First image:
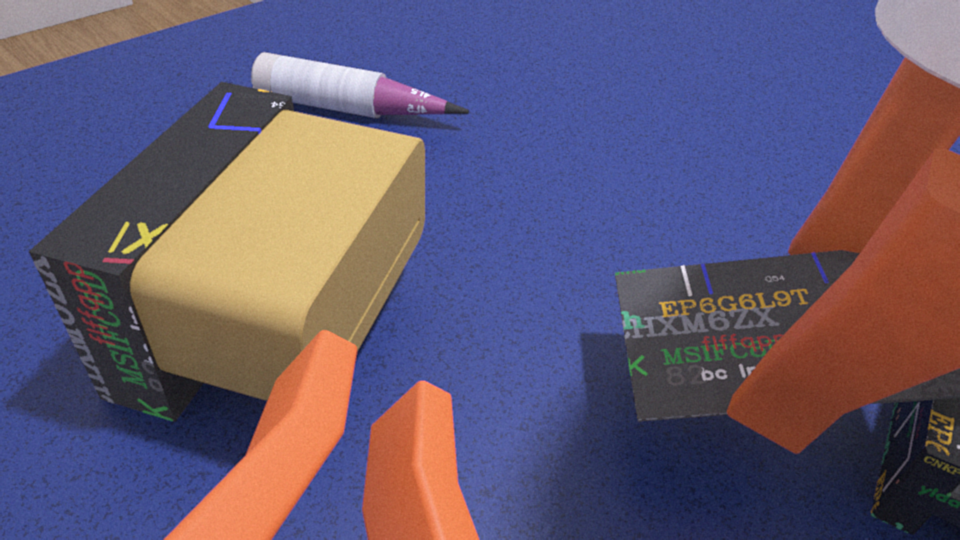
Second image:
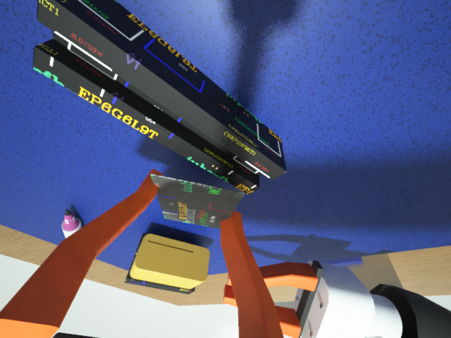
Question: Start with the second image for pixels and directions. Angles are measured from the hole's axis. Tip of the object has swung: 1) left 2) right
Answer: 2
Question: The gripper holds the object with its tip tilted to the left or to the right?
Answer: The tip is tilted to the right.
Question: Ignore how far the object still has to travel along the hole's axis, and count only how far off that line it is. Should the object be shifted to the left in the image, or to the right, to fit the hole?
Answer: It should be shifted to the left.
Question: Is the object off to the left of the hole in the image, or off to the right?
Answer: It's off to the right.
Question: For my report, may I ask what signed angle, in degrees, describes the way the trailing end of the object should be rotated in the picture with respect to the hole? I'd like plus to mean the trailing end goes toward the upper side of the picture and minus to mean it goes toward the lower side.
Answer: +11°
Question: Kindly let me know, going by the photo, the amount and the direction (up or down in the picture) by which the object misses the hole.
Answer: Down, 1.1 mm
